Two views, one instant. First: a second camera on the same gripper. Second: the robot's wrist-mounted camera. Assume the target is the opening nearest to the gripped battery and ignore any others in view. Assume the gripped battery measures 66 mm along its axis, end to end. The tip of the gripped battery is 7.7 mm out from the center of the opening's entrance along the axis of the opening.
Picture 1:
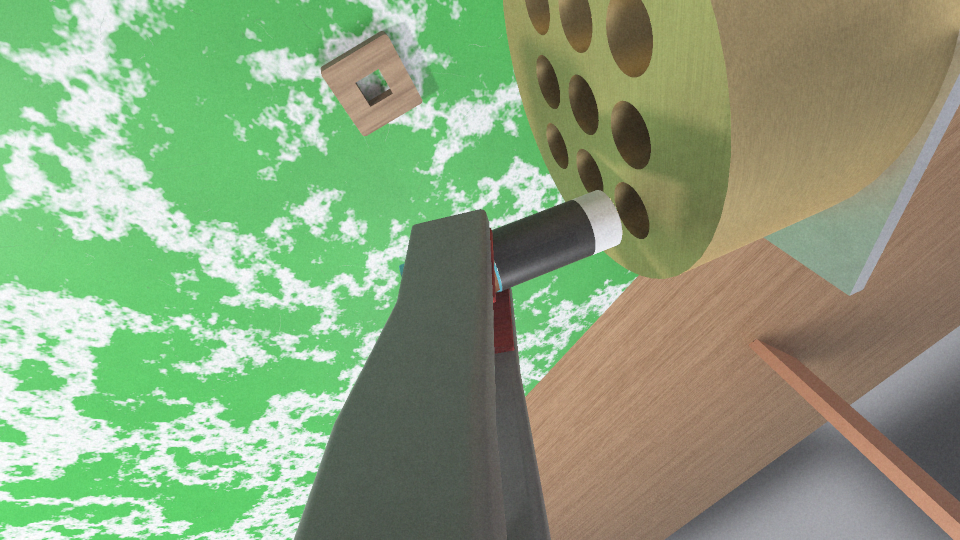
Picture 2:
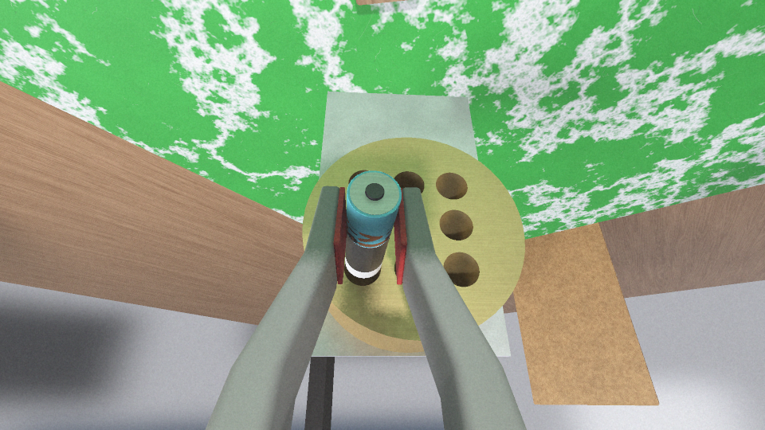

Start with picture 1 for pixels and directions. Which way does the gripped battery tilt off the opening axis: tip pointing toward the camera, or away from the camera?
Away

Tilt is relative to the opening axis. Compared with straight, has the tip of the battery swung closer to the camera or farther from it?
farther

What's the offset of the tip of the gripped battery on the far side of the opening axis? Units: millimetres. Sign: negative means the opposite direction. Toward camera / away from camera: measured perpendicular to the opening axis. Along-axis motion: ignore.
+0.5

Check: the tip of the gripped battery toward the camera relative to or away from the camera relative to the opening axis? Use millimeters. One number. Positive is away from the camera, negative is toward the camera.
+0.5

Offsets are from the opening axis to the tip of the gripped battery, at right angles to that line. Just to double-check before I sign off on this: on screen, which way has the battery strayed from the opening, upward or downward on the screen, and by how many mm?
Upward, 1.0 mm

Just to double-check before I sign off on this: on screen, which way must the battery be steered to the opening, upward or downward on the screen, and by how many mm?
Downward, 1.0 mm

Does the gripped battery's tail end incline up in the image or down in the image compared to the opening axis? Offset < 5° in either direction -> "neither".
neither

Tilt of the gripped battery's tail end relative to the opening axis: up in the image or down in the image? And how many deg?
Up, 2°
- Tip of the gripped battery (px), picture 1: (606, 217)
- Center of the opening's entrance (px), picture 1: (630, 210)
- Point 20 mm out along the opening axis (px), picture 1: (573, 235)
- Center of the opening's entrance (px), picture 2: (362, 267)
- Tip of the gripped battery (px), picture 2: (363, 260)
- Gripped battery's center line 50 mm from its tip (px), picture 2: (371, 213)
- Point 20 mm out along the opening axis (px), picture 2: (363, 253)
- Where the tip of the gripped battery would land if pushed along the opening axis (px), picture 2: (363, 265)
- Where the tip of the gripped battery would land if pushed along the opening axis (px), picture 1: (628, 208)
